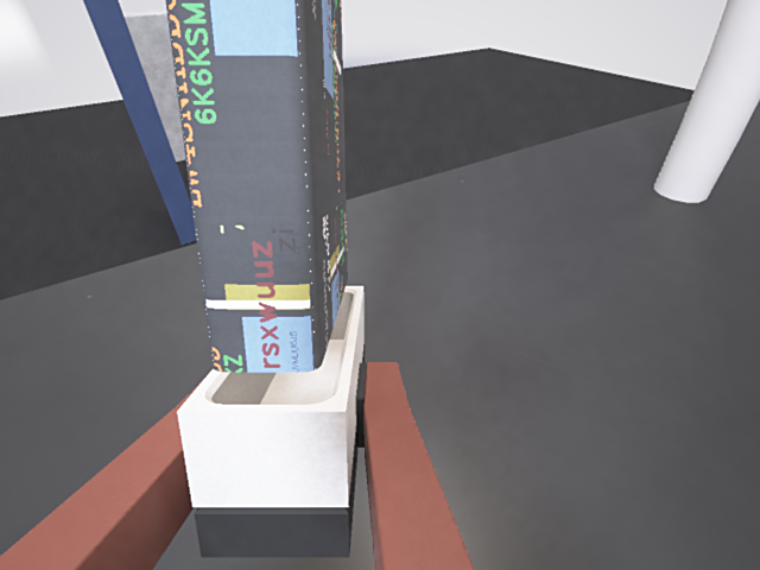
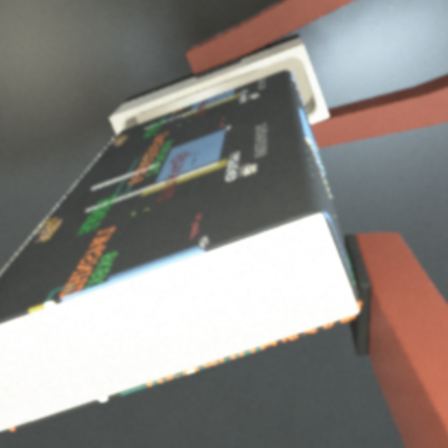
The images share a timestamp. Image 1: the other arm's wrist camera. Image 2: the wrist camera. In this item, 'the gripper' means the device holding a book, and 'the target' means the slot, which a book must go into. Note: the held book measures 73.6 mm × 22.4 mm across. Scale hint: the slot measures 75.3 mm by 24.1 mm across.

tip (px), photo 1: [299, 310]
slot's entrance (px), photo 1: [303, 326]
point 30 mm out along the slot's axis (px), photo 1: [297, 220]
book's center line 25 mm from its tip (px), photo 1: [294, 223]
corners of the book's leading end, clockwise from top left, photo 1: [289, 277], [348, 277], [319, 372], [207, 372]
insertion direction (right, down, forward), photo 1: [0.00, 0.96, 0.28]
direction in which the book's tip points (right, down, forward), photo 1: [0.00, 0.96, 0.28]
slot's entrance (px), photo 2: [219, 117]
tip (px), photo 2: [212, 126]
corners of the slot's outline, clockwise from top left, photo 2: [120, 122], [298, 55], [318, 112], [145, 175]
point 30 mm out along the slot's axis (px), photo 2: [213, 140]
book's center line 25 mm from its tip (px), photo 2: [206, 146]
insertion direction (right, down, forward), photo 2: [-0.02, -0.30, 0.95]
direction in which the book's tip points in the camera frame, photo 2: [-0.02, -0.30, 0.95]
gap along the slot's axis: 4 mm
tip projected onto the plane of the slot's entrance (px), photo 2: [213, 123]
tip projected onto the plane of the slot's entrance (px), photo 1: [300, 322]

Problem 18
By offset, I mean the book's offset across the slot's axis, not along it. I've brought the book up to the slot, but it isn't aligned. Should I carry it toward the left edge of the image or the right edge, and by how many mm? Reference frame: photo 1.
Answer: The right edge, 1 mm

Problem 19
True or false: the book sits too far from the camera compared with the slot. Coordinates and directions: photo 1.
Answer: True

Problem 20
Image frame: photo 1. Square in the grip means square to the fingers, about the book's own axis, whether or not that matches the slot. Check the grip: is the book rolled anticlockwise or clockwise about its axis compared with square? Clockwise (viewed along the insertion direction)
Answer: anticlockwise

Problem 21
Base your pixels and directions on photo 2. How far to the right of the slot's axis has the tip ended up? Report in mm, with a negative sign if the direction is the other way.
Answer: -2

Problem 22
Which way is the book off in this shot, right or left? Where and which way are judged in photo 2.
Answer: It's off to the left.
